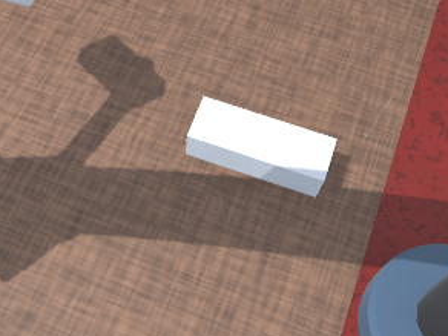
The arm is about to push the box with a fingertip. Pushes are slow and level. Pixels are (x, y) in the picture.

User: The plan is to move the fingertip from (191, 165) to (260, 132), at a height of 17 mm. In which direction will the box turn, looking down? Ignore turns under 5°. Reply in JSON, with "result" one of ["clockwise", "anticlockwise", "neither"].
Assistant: {"result": "clockwise"}
